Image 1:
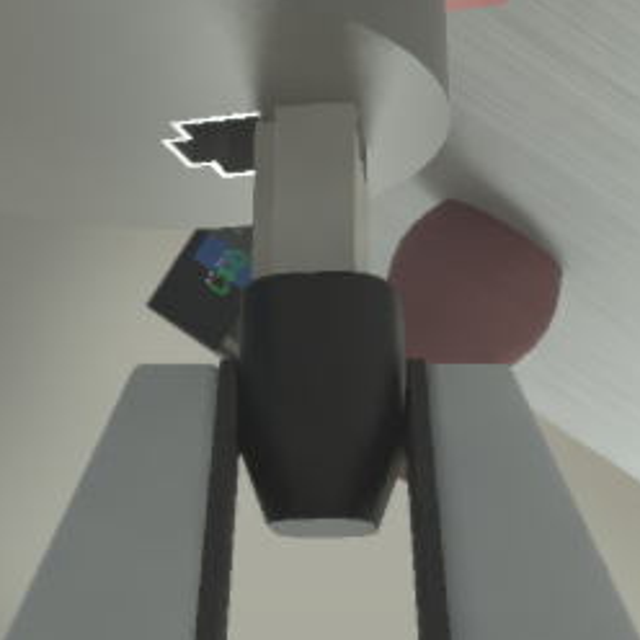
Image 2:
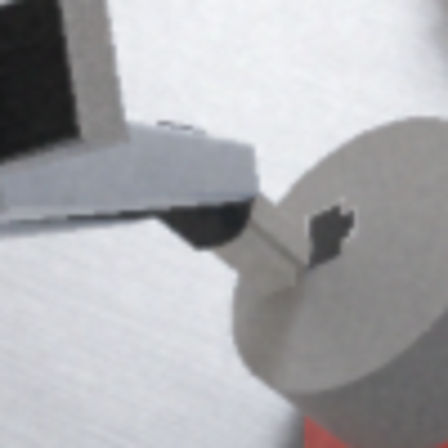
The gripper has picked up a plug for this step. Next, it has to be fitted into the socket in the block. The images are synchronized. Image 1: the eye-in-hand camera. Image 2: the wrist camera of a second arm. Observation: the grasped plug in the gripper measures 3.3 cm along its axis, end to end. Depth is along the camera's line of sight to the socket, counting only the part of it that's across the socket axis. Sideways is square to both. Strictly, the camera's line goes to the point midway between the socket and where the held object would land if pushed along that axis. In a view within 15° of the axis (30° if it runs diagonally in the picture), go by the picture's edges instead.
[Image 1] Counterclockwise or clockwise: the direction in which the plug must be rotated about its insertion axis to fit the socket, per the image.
counterclockwise
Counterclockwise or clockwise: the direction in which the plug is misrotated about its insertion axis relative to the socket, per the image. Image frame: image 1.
clockwise
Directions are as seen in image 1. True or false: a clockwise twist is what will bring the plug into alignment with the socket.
False
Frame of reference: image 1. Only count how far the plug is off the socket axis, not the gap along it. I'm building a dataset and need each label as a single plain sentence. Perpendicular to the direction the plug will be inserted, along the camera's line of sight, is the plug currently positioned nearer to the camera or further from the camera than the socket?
It is positioned nearer to the camera.
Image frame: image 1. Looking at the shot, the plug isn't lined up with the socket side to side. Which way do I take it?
Left
